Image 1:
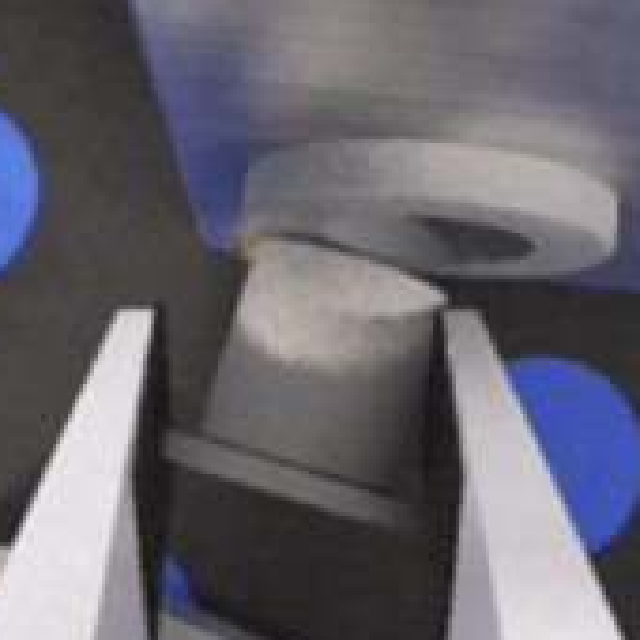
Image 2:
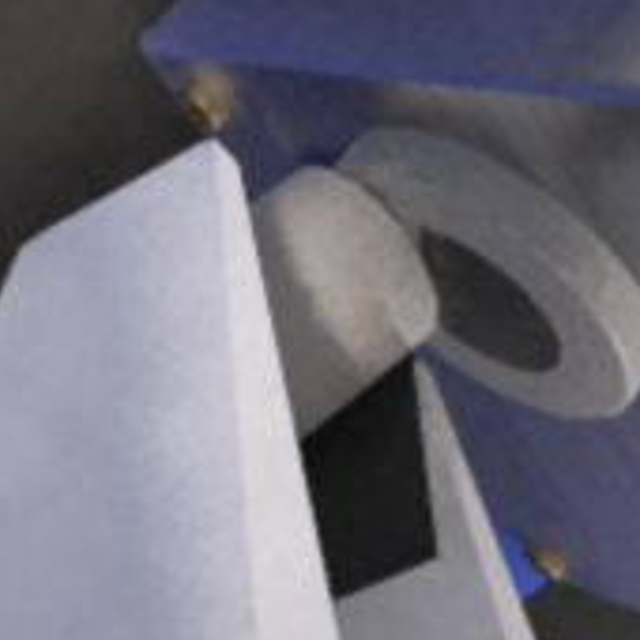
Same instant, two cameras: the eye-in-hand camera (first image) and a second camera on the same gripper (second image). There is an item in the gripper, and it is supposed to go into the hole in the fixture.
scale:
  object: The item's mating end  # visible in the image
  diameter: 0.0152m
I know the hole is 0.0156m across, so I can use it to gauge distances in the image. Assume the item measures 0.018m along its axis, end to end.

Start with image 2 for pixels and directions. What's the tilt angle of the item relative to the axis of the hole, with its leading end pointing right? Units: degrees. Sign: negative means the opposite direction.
10.3

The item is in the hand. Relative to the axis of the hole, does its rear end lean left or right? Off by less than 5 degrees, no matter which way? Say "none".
left

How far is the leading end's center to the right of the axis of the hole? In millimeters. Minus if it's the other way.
-8.0

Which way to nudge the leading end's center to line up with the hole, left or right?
right

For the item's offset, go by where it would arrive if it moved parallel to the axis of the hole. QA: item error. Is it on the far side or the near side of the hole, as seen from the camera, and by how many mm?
Far side, 2.1 mm

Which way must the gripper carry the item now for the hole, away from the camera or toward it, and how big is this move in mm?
Toward the camera, 2.1 mm.

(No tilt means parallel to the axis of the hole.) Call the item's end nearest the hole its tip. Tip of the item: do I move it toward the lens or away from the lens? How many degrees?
Toward the lens, 6.0°
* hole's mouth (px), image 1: (428, 240)
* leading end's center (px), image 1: (353, 272)
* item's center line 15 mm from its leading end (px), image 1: (294, 461)
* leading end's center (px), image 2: (360, 255)
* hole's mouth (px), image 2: (468, 300)
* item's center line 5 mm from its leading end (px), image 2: (308, 294)
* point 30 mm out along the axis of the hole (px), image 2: (188, 630)
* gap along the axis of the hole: 1.7 mm
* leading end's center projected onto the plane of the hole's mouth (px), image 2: (374, 238)
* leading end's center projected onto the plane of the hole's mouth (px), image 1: (355, 250)

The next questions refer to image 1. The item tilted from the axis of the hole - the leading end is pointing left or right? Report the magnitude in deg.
right, 11.8 degrees
